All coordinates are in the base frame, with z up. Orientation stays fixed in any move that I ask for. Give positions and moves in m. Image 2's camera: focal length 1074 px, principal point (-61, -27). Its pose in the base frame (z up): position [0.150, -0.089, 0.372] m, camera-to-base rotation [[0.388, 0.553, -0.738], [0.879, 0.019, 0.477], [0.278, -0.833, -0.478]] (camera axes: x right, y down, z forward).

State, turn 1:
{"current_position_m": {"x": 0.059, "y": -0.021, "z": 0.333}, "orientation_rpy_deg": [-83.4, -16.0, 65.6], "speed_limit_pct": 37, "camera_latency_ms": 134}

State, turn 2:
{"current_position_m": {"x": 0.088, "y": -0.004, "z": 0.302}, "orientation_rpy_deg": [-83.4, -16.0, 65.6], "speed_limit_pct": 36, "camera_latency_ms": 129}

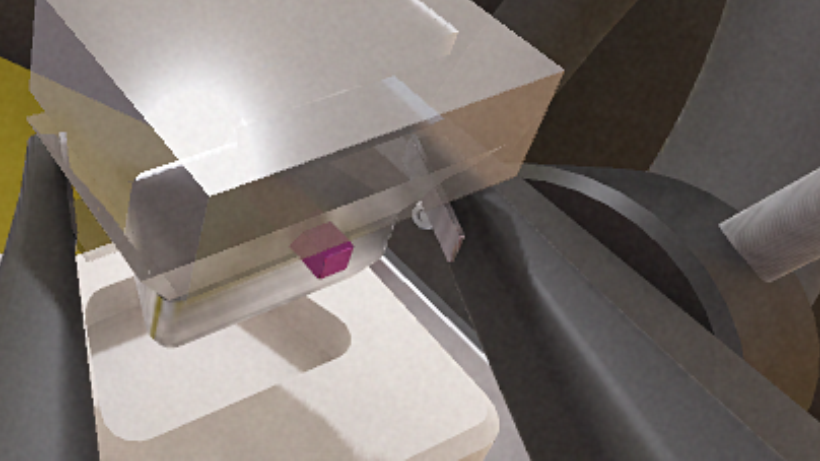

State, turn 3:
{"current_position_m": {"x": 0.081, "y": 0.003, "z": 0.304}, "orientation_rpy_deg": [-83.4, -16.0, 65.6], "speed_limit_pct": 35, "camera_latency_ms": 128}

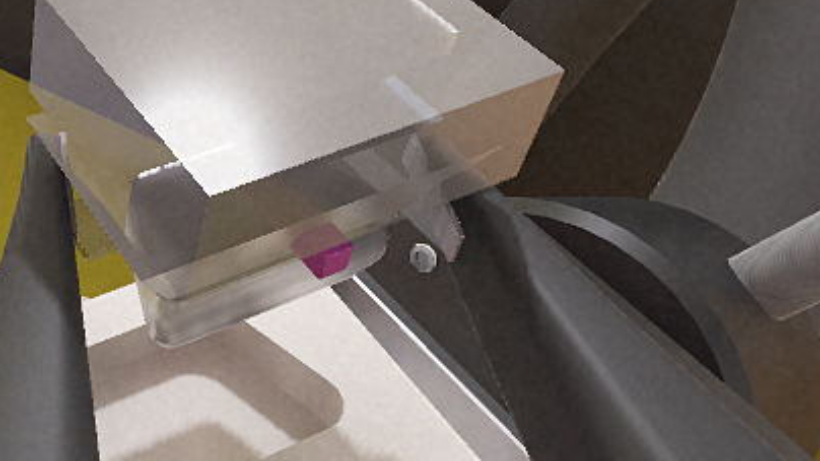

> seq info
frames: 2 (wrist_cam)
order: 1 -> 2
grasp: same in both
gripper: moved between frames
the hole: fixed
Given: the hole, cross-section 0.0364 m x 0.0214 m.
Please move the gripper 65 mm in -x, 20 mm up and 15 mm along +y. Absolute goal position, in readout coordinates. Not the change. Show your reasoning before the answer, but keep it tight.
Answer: Now at {"x": 0.081, "y": 0.003, "z": 0.304}
Move by {"x": -0.065, "y": 0.015, "z": 0.020}
x: 0.081 - 0.065 = 0.016
y: 0.003 + 0.015 = 0.018
z: 0.304 + 0.020 = 0.324
Final answer: {"x": 0.016, "y": 0.018, "z": 0.324}
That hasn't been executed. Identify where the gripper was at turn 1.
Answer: {"x": 0.059, "y": -0.021, "z": 0.333}
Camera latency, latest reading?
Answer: 128 ms
